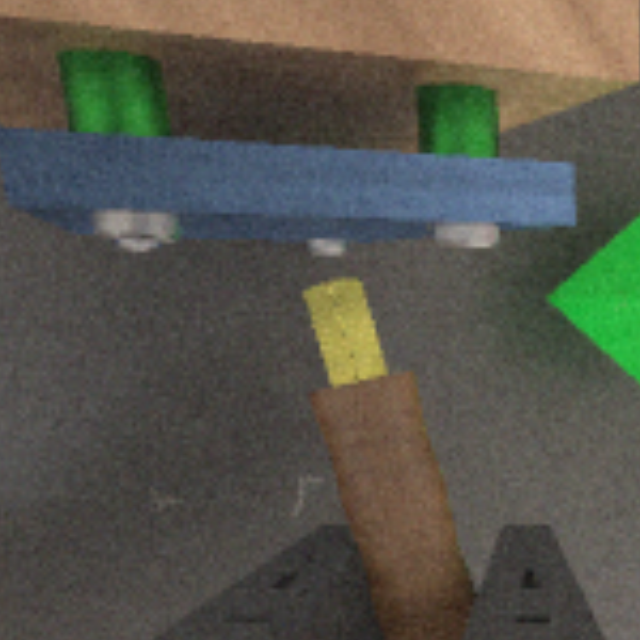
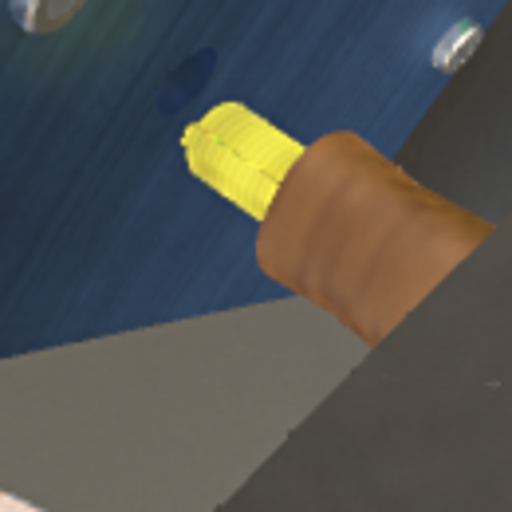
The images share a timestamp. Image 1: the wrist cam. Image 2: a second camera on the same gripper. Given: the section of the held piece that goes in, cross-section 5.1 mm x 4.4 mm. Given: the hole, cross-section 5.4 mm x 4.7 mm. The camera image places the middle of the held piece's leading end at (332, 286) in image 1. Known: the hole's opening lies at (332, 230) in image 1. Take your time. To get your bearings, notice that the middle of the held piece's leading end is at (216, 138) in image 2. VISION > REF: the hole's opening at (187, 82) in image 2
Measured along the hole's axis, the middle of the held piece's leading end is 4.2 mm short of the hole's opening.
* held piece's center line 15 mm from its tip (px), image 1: (388, 474)
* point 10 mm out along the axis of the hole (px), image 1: (345, 361)
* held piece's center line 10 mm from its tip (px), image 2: (344, 227)
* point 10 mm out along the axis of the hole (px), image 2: (313, 193)
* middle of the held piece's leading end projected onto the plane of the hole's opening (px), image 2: (164, 92)
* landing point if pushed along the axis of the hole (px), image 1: (326, 229)
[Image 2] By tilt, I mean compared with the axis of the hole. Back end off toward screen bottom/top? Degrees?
Toward screen top, 5.2°
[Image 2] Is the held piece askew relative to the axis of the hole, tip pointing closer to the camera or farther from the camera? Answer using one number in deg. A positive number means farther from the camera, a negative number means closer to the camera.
14.9
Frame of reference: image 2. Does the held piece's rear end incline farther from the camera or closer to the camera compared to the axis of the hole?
closer
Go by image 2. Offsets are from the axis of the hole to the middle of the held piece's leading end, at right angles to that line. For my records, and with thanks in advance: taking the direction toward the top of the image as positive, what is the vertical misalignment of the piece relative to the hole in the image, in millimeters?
-1 mm
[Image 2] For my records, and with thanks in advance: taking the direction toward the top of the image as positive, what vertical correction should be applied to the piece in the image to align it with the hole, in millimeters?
+1 mm
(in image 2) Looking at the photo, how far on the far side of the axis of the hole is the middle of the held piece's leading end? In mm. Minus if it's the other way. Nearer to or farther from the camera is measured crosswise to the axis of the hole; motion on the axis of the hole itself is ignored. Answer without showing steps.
-2
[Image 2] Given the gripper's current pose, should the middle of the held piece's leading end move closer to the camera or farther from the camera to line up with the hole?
farther
